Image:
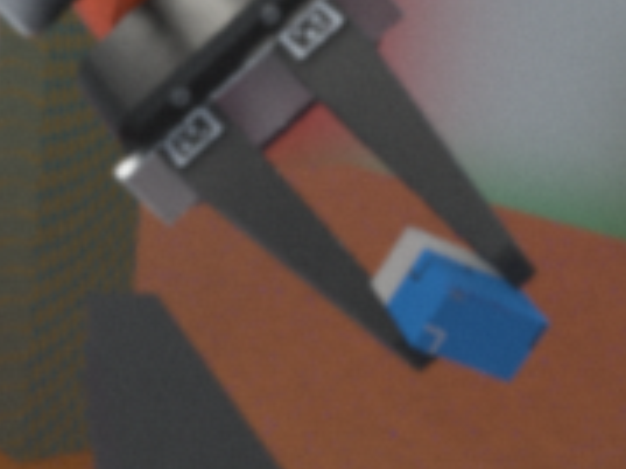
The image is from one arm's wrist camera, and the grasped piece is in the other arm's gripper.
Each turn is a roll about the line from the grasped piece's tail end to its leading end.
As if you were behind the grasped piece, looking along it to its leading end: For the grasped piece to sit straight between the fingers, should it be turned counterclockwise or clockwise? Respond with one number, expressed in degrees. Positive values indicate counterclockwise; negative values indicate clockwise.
22.2
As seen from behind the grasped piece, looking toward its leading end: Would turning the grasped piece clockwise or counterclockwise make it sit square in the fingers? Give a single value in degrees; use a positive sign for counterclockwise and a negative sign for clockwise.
22.2
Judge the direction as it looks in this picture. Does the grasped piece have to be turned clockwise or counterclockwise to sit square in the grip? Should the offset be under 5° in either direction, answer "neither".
clockwise
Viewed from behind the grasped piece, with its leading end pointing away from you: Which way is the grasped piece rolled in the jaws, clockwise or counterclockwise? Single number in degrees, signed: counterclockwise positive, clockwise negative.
-22.2
